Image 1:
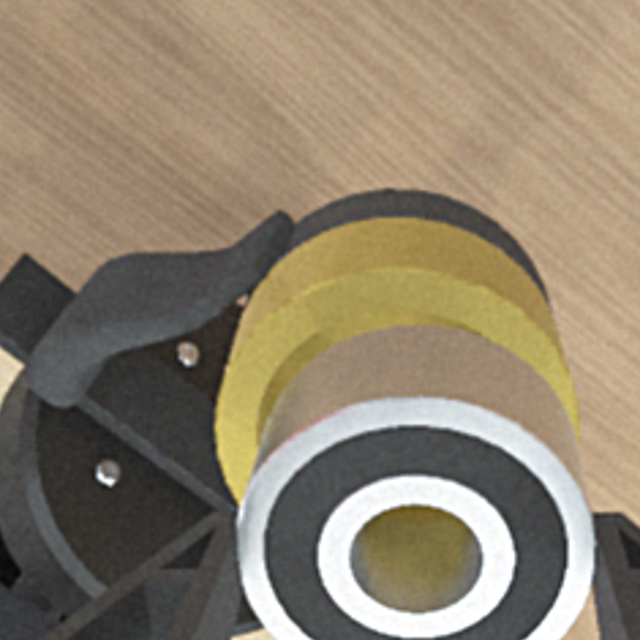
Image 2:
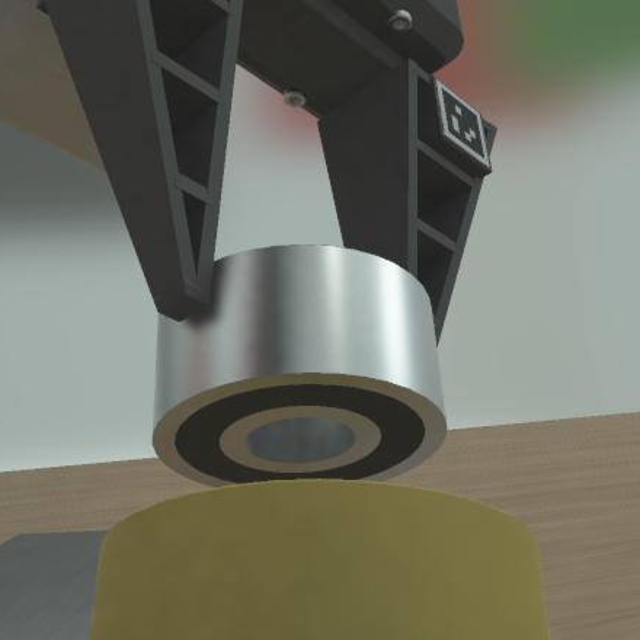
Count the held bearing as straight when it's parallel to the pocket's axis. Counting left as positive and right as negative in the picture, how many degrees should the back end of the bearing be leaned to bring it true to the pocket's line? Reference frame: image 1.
-2°
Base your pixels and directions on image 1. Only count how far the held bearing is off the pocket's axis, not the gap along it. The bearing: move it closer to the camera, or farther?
Farther
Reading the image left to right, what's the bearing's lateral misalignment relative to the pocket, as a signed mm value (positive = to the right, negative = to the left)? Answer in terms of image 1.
+2.9 mm
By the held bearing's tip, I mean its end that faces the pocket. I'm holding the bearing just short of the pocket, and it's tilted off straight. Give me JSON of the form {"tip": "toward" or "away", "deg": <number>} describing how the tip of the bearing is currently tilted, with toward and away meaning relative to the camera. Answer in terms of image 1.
{"tip": "away", "deg": 2}
